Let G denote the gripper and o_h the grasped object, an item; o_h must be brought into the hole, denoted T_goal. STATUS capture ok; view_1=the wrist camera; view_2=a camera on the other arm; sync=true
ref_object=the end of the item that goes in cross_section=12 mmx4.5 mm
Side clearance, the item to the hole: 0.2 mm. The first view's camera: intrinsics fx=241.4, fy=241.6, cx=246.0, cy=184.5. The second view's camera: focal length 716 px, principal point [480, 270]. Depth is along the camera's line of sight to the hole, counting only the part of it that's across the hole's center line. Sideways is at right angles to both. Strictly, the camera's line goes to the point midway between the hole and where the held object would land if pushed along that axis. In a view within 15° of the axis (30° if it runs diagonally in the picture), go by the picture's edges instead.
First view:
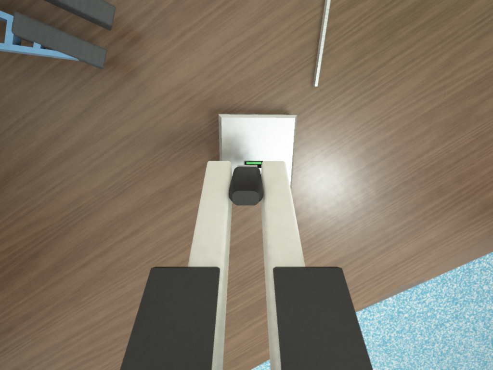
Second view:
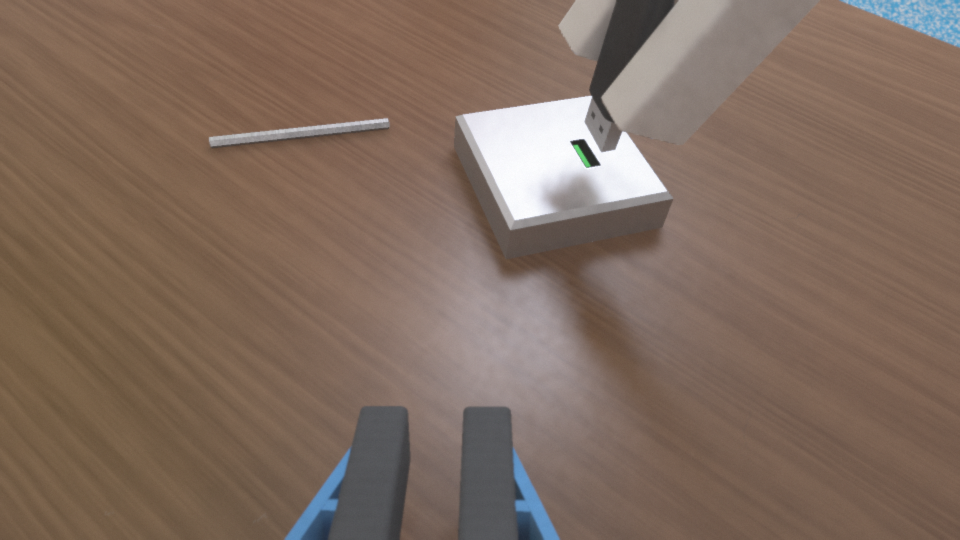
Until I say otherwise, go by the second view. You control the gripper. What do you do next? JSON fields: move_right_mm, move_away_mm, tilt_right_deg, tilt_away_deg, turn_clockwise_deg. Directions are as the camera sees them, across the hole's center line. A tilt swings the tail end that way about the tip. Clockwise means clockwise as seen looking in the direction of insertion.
{"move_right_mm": -2.8, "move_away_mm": 4.7, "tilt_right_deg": -4, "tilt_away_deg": 6, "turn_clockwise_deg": 1}
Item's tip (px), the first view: [247, 168]
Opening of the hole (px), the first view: [253, 164]
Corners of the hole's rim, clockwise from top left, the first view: [244, 161], [263, 160], [263, 168], [244, 168]
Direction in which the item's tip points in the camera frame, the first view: [0.02, -0.31, 0.95]
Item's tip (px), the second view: [599, 136]
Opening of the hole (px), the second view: [585, 153]
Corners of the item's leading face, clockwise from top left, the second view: [583, 121], [598, 119], [615, 150], [600, 153]
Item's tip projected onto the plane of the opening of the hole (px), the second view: [592, 165]
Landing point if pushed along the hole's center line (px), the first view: [245, 164]

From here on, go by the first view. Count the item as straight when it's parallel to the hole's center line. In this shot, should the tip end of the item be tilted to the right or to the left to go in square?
It should be tilted to the left.

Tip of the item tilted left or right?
Right
